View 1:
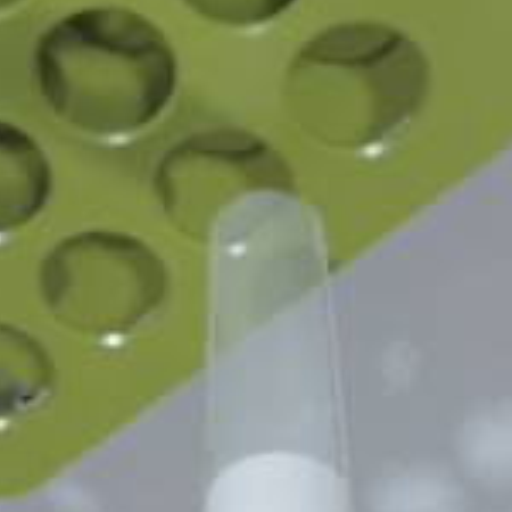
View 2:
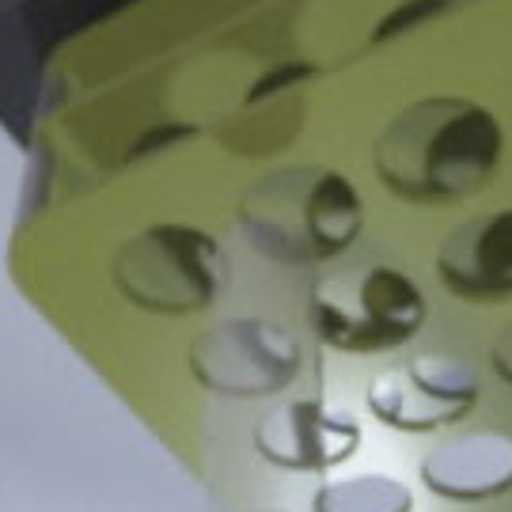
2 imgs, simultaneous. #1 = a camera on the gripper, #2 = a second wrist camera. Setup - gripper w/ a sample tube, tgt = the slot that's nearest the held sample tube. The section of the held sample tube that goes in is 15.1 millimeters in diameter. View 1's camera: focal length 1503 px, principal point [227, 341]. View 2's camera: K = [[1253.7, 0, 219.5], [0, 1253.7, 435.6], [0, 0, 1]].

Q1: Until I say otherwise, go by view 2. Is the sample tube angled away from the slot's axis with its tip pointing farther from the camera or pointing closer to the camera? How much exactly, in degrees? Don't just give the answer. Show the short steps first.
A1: If it were straight, the sample tube would be seen about 40° from end-on
It's seen about 40° from end-on
Its rear end leans 40 - 40 = 0°
Final answer: 0°

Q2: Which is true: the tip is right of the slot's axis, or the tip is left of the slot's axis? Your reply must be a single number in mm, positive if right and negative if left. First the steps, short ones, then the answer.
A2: Tip at [266, 253], slot at [300, 215]
Gap along the axis ≈ 10.7 mm
Pushed straight in, it lands at [266, 207]
Its miss has a component of 34.4 px left
Scale that way ≈ 6.48 px/mm
Offset = 34.4 / 6.48 = 5.3 mm
Final answer: -5.3

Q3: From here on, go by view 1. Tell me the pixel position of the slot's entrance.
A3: [224, 193]

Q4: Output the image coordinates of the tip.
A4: [266, 235]

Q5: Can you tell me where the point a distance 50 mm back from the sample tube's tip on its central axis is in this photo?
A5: [276, 482]

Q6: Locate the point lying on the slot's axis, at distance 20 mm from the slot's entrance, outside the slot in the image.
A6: [224, 271]

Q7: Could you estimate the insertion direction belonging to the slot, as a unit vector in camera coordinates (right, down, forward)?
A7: [0.00, -0.57, 0.82]

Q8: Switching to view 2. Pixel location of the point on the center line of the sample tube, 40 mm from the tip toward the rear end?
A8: [266, 458]

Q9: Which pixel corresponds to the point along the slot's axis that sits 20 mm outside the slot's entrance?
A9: [303, 303]

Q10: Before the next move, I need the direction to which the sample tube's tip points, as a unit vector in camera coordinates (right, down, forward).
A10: [0.02, -0.75, 0.66]

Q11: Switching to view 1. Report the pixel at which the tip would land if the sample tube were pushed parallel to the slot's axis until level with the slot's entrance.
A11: [265, 195]
